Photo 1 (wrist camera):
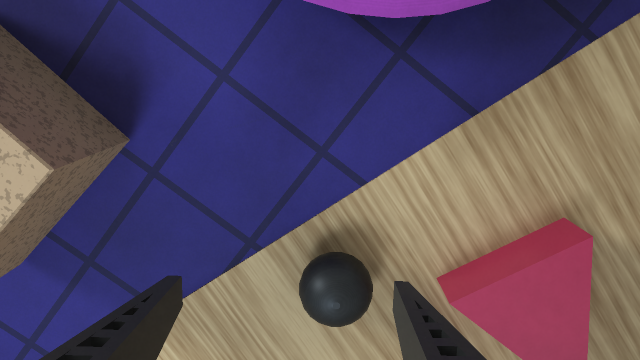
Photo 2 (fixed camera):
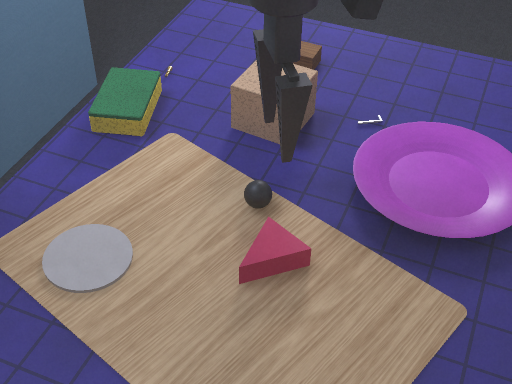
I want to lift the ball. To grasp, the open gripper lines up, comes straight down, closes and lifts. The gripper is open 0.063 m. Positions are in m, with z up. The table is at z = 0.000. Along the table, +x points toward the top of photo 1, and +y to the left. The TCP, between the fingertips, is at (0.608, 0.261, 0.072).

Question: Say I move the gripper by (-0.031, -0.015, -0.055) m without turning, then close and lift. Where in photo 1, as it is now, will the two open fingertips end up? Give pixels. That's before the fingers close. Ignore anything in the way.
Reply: (259, 303) and (411, 307)

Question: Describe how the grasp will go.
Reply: It's held firmly, and lifts cleanly.
